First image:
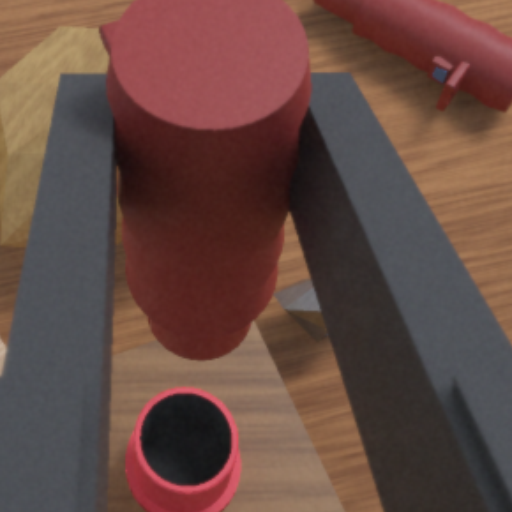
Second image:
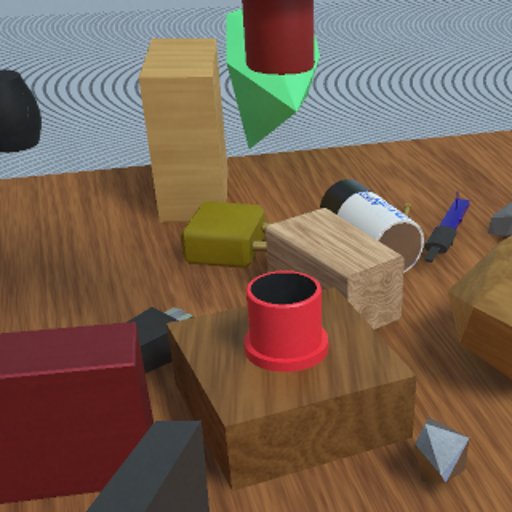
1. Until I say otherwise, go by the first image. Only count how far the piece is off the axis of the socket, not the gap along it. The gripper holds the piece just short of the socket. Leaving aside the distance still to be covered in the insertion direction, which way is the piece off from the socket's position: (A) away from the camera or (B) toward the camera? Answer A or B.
A
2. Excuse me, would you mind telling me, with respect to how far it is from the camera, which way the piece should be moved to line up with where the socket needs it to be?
Nearer the camera
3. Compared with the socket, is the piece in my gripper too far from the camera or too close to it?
It's too far from the camera.
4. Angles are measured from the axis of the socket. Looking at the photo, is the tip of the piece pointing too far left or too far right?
It's pointing too far right.
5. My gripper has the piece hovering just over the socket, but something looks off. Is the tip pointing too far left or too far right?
Too far right.
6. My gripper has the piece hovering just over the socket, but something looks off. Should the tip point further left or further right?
Further left.
